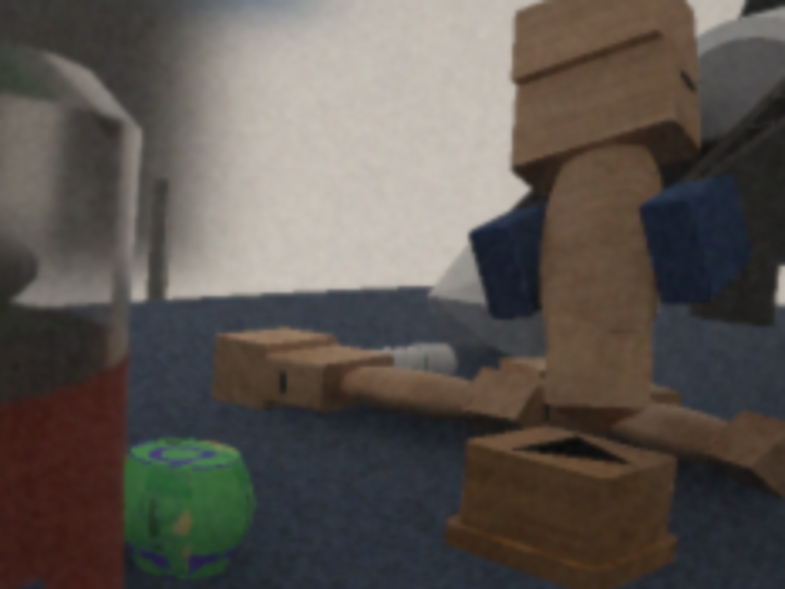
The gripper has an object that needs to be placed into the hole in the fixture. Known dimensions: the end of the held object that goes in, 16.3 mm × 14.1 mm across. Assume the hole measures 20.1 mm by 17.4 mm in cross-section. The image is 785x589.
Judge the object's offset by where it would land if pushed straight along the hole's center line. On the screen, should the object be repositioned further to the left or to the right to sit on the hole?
It should be repositioned further to the left.

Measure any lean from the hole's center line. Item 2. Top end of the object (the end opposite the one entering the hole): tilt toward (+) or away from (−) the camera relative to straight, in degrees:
-29°

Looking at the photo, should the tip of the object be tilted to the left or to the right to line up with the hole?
To the left.

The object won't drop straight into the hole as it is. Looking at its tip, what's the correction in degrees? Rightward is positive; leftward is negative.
-4°

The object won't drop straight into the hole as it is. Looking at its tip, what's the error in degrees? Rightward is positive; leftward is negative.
+4°
